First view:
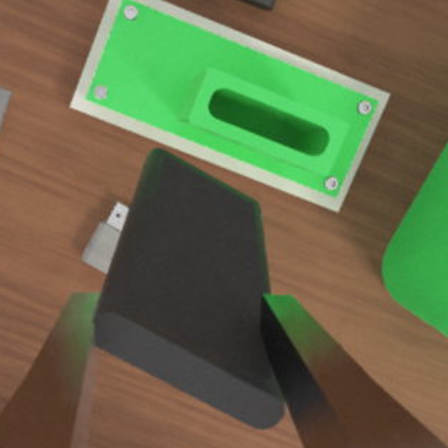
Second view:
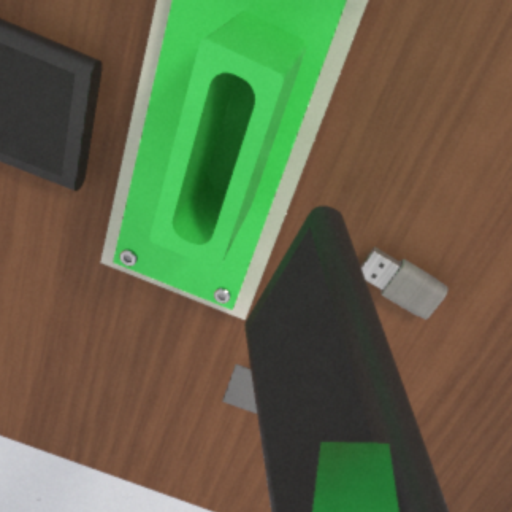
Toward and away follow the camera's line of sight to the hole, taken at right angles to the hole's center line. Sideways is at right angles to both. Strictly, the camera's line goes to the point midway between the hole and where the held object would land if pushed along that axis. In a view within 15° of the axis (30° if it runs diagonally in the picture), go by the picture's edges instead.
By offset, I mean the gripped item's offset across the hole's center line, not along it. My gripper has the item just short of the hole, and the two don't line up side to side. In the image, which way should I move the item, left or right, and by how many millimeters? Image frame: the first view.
Right, 26.2 mm
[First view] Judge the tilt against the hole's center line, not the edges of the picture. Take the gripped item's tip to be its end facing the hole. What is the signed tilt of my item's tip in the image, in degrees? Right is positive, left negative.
8.9°
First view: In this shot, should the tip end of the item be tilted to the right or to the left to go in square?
It should be tilted to the left.
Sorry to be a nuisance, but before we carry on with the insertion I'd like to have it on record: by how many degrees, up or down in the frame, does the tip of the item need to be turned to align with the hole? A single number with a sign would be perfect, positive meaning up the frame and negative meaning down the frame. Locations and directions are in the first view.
-16.3°
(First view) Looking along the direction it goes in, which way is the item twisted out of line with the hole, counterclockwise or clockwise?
It's twisted 7.7° clockwise out of line.
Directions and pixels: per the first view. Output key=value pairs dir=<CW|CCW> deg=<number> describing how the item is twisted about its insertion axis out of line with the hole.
dir=CW deg=7.7
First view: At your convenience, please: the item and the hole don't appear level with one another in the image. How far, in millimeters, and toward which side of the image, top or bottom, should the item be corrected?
Toward the top, 22.9 mm
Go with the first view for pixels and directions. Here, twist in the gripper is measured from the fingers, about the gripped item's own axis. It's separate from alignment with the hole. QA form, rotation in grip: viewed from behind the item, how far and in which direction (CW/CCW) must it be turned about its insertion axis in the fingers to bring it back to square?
27.8° CCW
